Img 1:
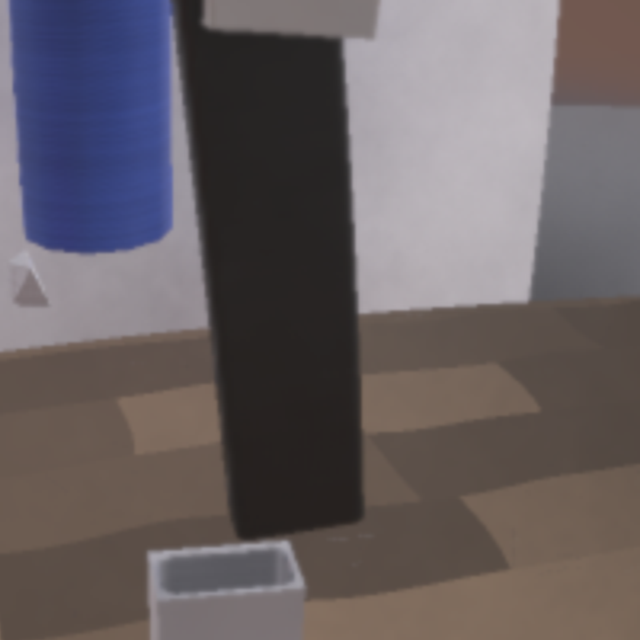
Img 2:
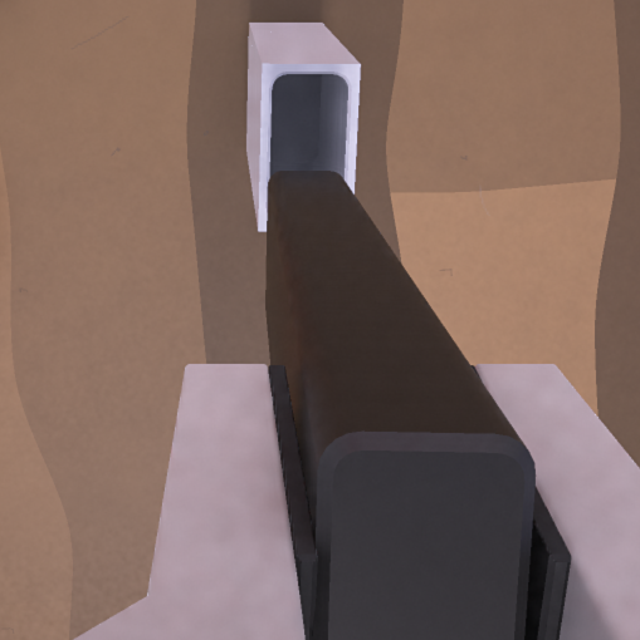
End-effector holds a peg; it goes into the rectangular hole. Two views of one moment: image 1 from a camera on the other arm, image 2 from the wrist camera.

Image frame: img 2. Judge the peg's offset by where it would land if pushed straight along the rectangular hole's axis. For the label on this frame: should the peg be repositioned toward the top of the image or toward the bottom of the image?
Top
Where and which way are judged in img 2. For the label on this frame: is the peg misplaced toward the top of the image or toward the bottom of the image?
Bottom
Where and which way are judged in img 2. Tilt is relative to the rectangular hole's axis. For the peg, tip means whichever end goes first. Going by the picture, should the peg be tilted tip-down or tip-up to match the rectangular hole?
tip-up
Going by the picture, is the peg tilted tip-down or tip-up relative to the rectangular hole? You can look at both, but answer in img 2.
tip-down
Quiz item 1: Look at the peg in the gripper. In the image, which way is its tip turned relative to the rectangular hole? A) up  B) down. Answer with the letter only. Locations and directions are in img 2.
B
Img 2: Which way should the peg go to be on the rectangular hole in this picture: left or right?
right
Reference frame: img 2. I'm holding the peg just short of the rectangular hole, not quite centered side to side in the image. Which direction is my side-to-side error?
Leftward.
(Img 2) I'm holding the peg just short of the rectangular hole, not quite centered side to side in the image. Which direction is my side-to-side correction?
Rightward.
